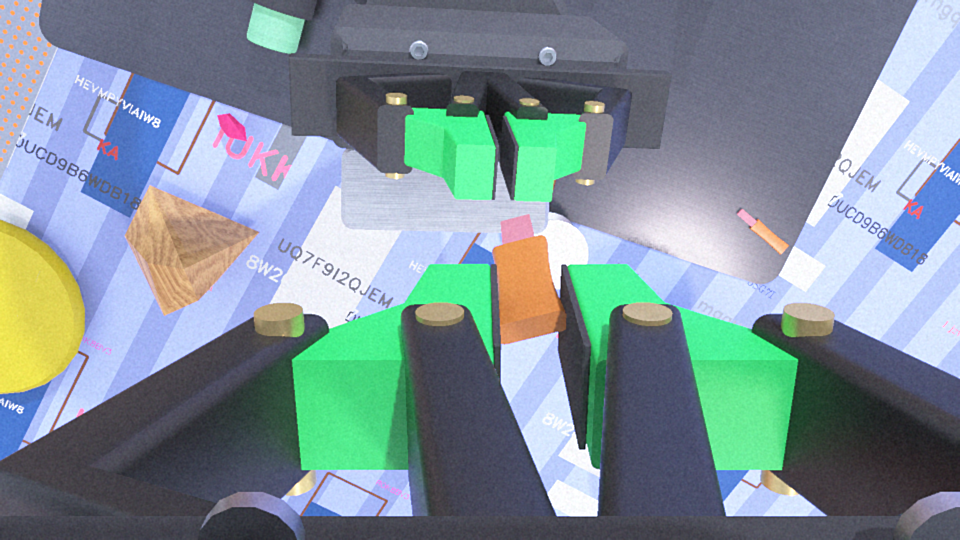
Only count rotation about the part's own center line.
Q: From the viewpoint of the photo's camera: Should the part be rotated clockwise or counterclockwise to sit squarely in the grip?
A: clockwise
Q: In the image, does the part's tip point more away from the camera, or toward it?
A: away
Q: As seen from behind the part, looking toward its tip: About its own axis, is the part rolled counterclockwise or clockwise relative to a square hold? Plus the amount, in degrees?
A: counterclockwise, 15 degrees
